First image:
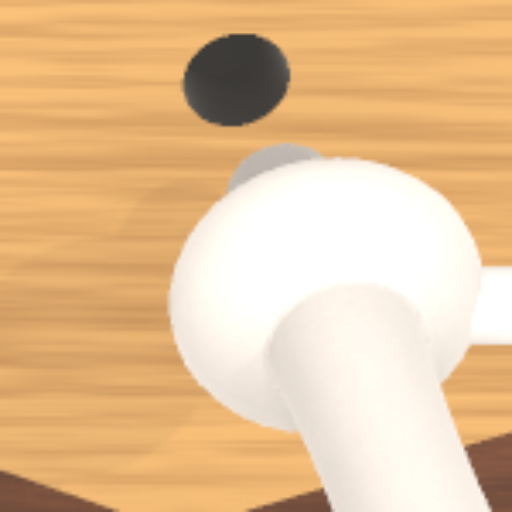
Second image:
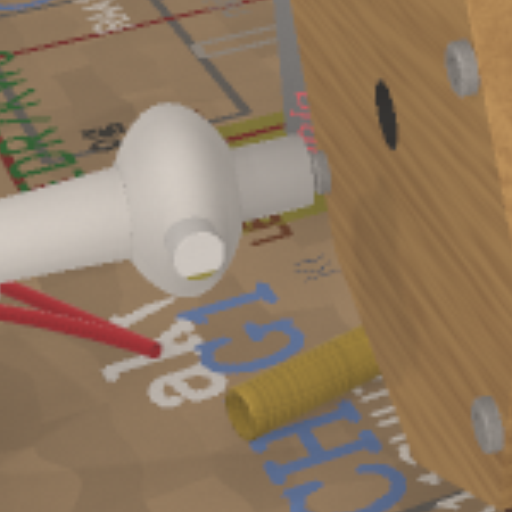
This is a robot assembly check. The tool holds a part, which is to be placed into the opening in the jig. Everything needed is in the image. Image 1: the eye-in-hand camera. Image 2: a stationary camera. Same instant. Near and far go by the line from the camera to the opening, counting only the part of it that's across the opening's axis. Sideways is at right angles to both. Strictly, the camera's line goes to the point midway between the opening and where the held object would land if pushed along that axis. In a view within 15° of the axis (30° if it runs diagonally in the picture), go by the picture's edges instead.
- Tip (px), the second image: [305, 169]
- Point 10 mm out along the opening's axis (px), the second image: [318, 130]
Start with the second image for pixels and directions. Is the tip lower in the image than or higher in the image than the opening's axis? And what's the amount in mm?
Lower, 4.8 mm
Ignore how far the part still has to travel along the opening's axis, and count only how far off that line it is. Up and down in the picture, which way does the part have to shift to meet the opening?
Up
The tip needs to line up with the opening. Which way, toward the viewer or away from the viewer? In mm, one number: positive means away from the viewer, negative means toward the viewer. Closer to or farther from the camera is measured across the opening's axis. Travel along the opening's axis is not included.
0.0
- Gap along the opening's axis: 12.9 mm
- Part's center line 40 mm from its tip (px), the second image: [10, 238]
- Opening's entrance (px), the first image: [236, 80]
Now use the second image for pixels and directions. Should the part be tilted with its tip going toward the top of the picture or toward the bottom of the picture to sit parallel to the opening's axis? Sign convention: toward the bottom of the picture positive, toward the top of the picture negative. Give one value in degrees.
0
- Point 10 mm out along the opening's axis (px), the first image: [257, 132]
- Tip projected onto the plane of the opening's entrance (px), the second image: [393, 148]
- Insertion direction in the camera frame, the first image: [0.01, -0.48, 0.88]
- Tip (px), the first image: [280, 188]
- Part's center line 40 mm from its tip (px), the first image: [391, 462]
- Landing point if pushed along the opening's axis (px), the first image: [252, 119]
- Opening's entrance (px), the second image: [386, 114]
